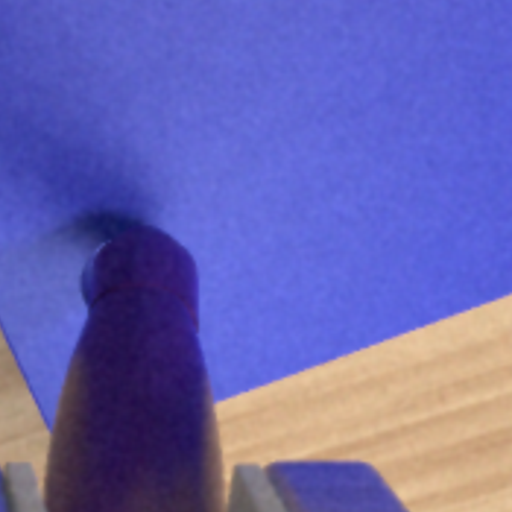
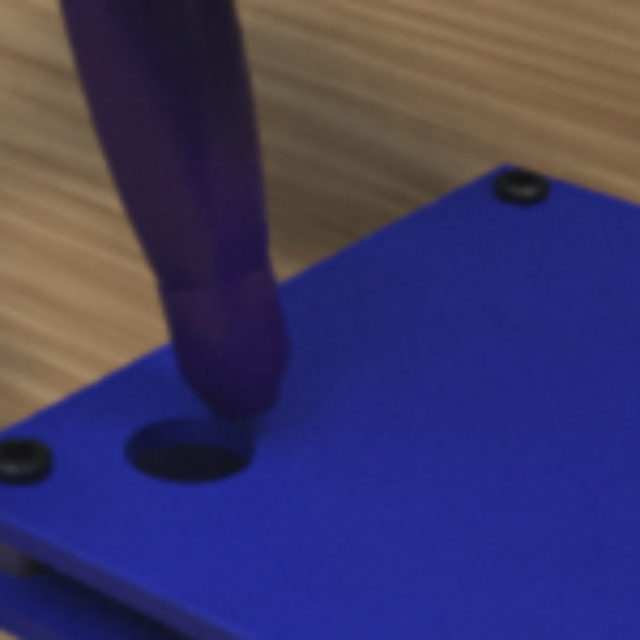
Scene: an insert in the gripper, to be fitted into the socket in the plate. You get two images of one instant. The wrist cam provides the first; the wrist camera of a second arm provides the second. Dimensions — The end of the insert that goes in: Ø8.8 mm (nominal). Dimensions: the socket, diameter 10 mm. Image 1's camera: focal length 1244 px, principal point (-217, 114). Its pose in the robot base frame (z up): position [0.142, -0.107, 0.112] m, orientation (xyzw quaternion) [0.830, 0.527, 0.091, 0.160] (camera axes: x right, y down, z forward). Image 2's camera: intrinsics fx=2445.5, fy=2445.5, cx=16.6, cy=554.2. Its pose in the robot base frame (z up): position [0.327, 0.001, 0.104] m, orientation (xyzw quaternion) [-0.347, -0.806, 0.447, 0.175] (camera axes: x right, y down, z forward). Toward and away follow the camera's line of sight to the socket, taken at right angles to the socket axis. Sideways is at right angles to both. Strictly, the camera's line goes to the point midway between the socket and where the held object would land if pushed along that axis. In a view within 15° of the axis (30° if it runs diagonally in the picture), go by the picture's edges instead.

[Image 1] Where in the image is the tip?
(146, 247)
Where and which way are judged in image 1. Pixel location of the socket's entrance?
(135, 280)
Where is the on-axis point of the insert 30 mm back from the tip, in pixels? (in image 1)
(133, 498)
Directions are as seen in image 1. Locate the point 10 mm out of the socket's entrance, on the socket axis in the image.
(164, 338)
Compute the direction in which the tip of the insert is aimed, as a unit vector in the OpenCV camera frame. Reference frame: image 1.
[0.27, -0.49, 0.83]
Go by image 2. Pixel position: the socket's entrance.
(189, 449)
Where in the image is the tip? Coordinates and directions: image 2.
(246, 408)
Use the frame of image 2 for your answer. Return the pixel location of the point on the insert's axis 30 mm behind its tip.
(151, 20)
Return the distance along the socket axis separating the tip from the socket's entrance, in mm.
2.5 mm
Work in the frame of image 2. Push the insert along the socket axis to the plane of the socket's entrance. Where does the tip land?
(246, 436)
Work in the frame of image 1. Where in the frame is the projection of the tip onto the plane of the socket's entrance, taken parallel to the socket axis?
(139, 234)
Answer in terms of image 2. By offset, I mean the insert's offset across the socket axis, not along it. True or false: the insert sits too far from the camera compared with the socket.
True
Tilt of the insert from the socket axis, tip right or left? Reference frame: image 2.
Right
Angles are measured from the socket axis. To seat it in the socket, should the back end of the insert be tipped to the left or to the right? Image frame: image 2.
right
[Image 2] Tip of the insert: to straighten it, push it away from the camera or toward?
Away
